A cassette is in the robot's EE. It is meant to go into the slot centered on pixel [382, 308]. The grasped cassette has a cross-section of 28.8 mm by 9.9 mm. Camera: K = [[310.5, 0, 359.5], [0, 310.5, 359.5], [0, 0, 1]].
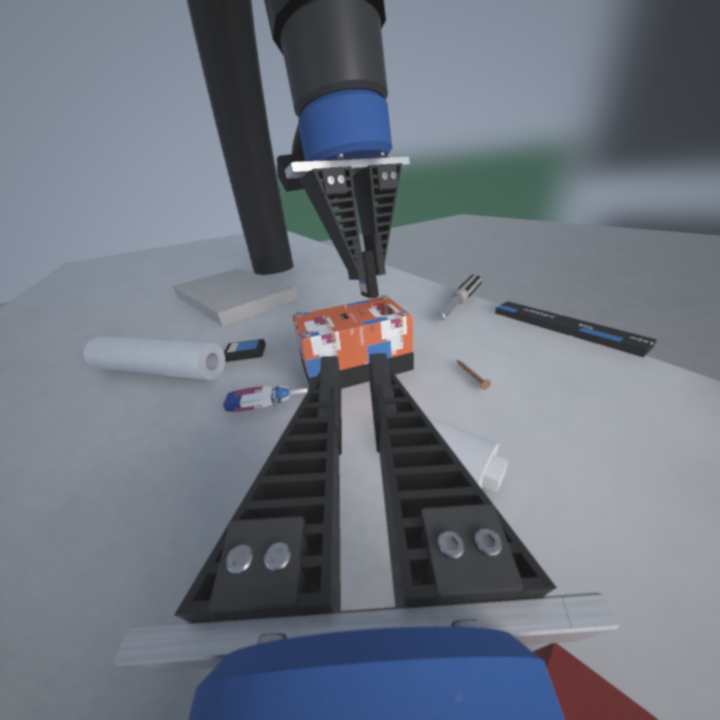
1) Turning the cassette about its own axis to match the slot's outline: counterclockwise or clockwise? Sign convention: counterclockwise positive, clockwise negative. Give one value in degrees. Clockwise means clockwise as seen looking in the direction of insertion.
0

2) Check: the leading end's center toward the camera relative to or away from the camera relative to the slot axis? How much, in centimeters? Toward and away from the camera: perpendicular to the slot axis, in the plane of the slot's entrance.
2.04 cm away

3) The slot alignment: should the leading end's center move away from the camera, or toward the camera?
toward

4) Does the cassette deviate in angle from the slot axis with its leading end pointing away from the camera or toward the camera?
toward

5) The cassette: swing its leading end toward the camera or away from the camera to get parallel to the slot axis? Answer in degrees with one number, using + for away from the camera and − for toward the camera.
+11

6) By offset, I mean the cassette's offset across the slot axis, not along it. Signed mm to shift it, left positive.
-10.1 mm

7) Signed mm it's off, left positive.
10.1 mm

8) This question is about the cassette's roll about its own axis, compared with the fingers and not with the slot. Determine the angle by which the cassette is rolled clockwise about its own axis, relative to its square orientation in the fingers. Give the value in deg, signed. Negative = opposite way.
+11

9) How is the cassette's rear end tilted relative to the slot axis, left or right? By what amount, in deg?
4° left

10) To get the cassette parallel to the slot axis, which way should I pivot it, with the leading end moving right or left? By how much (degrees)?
4° left
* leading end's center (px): (369, 296)
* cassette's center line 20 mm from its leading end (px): (366, 273)
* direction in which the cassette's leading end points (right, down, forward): [0.16, 0.92, 0.35]
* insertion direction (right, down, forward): [0.09, 0.85, 0.52]
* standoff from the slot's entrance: 0.37 cm
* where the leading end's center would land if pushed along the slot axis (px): (370, 300)
